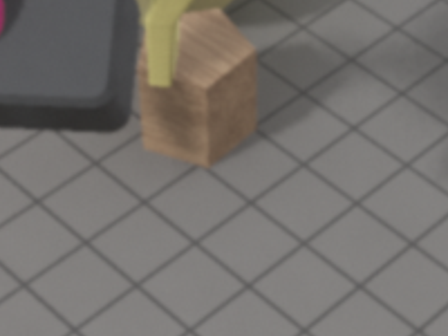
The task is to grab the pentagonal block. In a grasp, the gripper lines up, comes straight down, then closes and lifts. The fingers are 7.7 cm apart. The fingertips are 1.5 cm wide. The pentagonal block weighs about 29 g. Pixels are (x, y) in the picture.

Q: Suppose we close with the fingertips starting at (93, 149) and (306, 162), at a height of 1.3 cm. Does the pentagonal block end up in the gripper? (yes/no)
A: no
